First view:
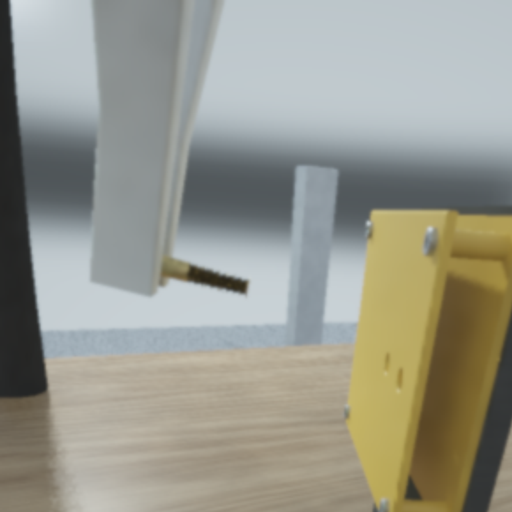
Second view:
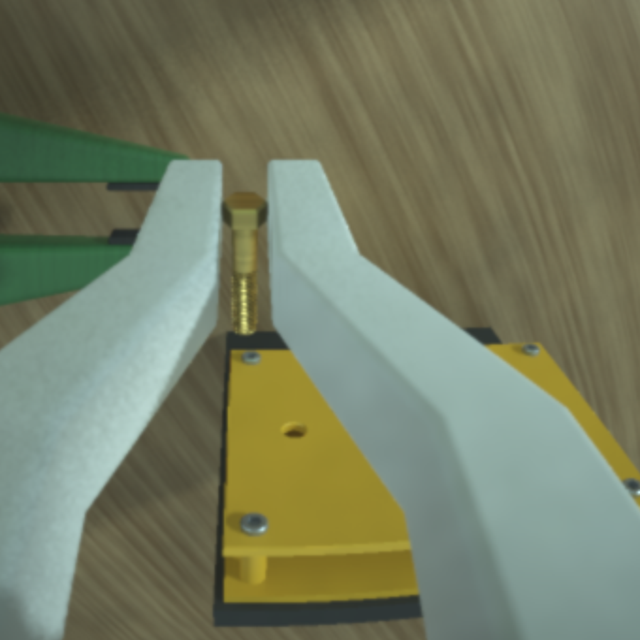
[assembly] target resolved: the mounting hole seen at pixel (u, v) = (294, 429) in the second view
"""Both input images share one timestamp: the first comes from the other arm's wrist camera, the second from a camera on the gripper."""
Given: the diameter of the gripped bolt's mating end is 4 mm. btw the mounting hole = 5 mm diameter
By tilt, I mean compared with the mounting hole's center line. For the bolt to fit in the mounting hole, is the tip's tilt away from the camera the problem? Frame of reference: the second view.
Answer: Yes
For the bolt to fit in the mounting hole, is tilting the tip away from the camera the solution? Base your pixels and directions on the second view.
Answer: No
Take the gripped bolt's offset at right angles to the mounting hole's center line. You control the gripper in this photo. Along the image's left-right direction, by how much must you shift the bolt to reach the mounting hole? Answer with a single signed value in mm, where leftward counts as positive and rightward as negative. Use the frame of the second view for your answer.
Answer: -10.2 mm
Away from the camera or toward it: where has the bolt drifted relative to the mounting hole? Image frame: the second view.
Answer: Toward it
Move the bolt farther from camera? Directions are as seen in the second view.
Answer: Yes
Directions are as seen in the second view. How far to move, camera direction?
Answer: 19.9 mm away from the camera.
